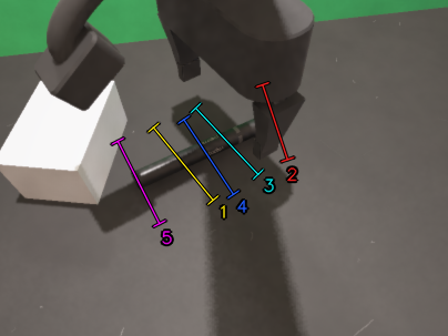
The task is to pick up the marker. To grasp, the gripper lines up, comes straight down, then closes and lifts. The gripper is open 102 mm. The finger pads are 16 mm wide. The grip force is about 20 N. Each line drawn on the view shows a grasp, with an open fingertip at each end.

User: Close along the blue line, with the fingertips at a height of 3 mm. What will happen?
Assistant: It's held firmly, and lifts cleanly.
